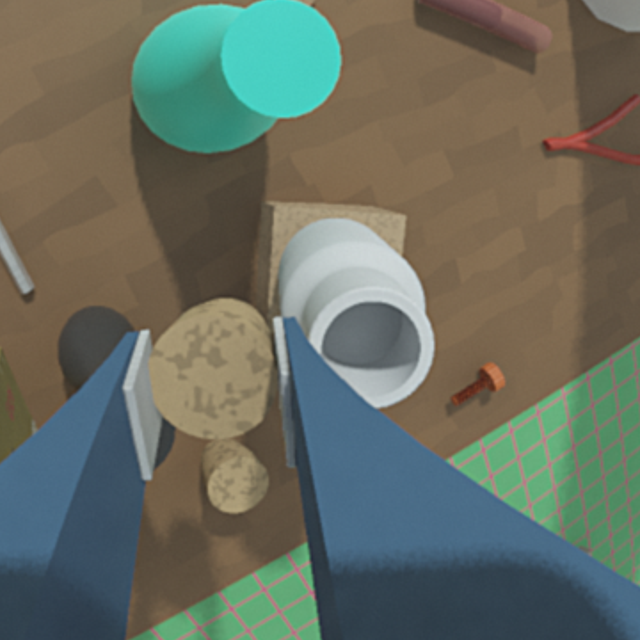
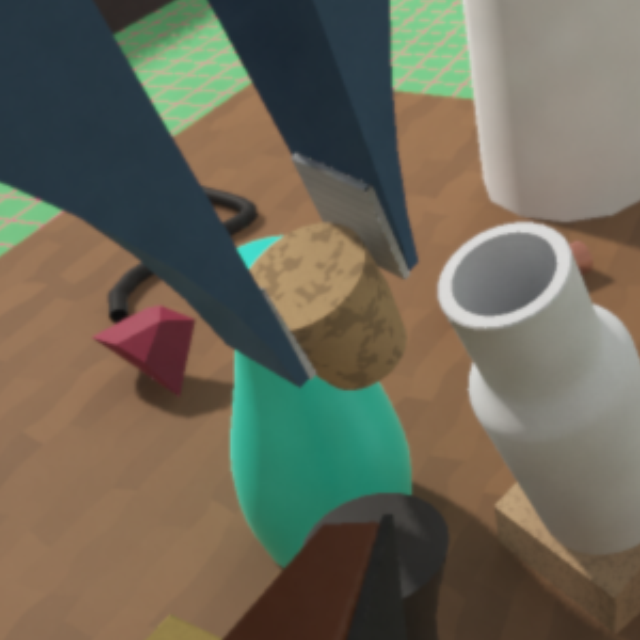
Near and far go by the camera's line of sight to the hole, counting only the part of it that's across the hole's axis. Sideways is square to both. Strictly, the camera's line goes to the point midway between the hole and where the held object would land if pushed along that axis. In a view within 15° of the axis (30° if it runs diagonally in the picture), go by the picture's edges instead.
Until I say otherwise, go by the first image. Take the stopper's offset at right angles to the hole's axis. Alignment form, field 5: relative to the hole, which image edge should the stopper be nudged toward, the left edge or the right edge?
Right edge
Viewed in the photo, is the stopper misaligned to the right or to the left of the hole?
Left
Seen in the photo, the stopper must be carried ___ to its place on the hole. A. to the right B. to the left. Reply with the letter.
A
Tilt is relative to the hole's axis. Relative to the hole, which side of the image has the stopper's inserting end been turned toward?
Right
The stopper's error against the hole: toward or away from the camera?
Toward
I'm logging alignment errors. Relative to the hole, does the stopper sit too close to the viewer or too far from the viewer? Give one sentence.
It sits too close to the viewer.
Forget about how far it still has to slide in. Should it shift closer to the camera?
No
